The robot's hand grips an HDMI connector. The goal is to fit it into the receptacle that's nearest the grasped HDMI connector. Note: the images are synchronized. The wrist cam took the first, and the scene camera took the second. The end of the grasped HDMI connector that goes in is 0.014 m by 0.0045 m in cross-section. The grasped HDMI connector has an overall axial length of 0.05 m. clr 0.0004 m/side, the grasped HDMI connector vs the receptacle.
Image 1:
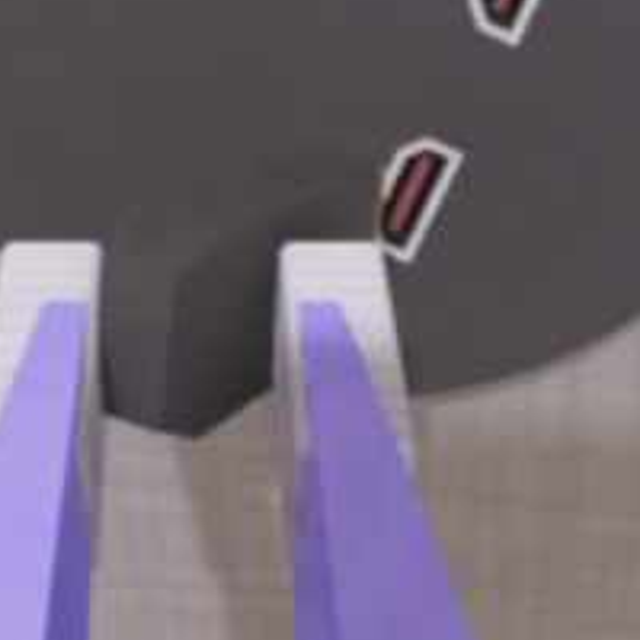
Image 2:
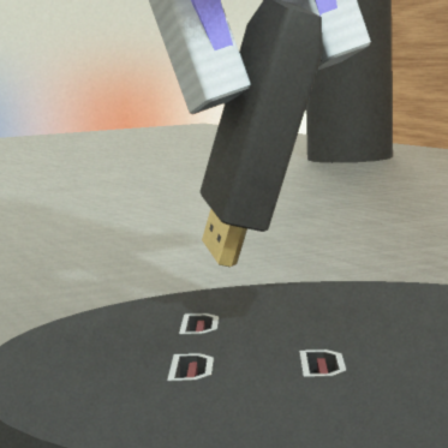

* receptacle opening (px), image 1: (408, 197)
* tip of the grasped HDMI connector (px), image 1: (362, 223)
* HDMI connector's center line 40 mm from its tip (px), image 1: (189, 312)
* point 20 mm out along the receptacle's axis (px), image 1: (388, 271)
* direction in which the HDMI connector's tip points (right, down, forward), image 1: [0.50, -0.26, 0.82]
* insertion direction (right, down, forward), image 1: [0.26, -0.50, 0.83]
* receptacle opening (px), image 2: (199, 323)
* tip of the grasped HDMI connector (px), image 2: (219, 254)
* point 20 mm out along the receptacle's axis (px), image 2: (195, 226)
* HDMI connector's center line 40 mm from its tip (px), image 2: (277, 57)
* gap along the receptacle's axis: 14.3 mm
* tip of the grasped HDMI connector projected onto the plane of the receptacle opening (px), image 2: (222, 324)
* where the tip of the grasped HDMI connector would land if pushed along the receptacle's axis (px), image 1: (378, 174)
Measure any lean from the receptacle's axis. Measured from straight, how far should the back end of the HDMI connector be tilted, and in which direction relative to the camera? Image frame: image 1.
9°, away from the camera
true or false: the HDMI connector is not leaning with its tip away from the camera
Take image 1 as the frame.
false
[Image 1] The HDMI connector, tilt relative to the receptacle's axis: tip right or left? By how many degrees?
right, 17°
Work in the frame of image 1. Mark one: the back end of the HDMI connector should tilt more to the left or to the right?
right
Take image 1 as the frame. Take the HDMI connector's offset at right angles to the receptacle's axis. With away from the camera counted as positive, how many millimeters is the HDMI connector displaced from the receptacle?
-1.9 mm
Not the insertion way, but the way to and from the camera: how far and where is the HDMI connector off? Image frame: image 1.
1.9 mm too close to the camera
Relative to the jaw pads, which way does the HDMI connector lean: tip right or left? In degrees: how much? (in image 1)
right, 30°
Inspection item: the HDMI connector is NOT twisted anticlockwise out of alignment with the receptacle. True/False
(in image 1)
False
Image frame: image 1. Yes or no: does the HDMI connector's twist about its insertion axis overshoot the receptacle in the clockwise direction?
No
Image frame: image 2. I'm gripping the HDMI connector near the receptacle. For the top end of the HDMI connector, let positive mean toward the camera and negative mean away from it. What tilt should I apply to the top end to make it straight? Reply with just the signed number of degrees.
-7
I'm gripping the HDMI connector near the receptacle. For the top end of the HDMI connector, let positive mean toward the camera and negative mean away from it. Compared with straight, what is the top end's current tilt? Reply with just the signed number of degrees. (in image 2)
7
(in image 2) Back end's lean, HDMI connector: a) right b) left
a
